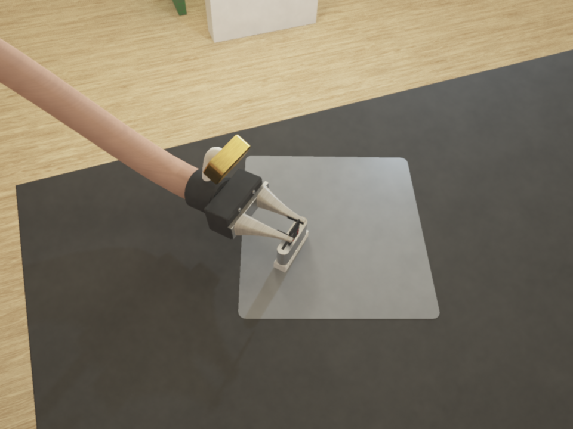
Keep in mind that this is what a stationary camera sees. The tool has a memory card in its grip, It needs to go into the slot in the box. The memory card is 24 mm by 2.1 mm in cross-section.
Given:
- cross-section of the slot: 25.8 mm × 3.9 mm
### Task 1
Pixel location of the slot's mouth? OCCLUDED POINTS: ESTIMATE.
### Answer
(286, 242)
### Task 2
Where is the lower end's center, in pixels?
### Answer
(293, 239)
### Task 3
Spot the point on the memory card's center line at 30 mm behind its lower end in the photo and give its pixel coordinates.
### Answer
(294, 226)
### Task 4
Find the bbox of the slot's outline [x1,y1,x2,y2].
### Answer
[281, 234, 292, 250]
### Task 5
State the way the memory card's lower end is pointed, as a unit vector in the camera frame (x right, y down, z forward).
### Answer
[-0.04, 0.59, 0.81]
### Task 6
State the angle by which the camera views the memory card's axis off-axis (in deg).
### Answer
33°
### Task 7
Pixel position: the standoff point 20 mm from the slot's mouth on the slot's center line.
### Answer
(287, 234)
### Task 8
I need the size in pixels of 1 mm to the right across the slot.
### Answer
0.7
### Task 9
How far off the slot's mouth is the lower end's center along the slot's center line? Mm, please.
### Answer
14 mm
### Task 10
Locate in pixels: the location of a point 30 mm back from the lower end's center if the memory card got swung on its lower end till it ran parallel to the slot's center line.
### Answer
(294, 226)
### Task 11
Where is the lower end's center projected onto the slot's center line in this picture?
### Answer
(287, 236)
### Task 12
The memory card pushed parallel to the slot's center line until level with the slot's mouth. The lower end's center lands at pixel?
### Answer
(293, 245)
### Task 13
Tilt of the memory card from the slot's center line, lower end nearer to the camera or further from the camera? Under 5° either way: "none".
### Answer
none
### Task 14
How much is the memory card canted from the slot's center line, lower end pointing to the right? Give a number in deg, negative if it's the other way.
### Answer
0
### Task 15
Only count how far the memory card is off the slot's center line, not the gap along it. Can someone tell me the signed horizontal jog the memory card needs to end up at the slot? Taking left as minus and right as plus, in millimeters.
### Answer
-8 mm
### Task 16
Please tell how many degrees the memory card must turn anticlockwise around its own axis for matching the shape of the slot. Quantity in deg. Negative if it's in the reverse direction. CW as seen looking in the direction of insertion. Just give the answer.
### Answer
2
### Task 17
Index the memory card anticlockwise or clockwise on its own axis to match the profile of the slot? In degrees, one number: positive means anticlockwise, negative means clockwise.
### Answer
2
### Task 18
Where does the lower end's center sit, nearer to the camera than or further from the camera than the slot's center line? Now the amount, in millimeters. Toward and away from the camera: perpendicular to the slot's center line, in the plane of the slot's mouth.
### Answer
Nearer, 4 mm
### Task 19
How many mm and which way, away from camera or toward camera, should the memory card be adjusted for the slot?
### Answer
4 mm away from the camera.
